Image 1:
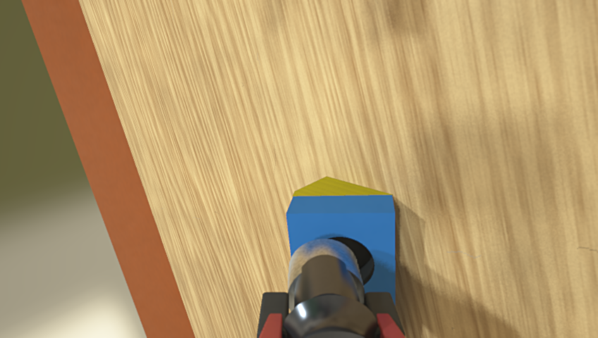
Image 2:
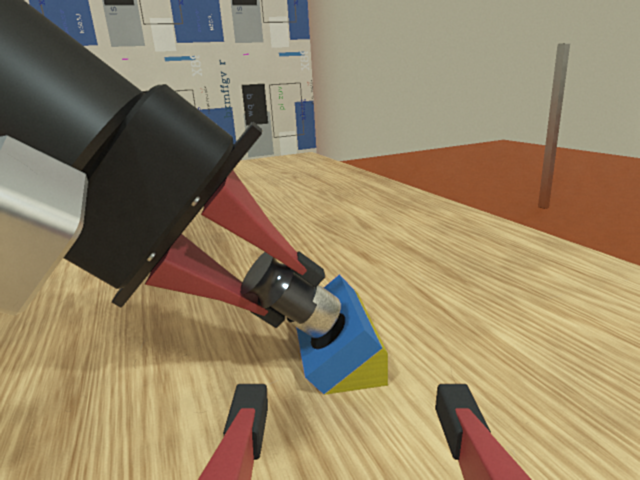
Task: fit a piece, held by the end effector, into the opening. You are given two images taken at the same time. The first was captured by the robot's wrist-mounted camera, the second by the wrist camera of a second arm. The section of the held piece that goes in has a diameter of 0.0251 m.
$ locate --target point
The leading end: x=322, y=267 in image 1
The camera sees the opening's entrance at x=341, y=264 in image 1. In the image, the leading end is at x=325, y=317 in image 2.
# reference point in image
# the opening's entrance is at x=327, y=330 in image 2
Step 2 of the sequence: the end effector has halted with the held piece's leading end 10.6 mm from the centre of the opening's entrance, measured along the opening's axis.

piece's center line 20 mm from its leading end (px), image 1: x=326, y=303
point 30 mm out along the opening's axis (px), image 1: x=336, y=320
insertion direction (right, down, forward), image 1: [0.16, -0.36, 0.92]
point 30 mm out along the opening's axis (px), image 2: x=293, y=296
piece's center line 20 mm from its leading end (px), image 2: x=297, y=298
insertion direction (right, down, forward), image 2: [0.64, 0.69, 0.35]
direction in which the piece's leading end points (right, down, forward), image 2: [0.75, 0.57, 0.35]
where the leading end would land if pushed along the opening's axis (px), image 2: x=337, y=329
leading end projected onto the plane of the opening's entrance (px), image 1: x=325, y=251
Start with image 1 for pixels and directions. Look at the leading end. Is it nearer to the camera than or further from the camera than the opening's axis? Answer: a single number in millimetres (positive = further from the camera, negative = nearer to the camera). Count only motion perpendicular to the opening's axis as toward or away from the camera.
-5.0
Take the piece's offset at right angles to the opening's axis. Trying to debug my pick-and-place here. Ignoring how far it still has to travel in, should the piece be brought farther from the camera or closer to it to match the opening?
Farther
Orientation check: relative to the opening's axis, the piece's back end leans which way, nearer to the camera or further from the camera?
nearer
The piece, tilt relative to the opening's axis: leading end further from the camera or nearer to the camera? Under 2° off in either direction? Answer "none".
further
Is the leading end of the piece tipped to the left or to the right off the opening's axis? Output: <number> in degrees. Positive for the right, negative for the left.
-9
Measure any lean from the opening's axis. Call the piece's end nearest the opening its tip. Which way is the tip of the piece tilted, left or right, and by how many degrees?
Left, 9 degrees
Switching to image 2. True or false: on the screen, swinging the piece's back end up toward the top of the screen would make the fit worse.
False
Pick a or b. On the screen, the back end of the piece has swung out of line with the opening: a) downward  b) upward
a
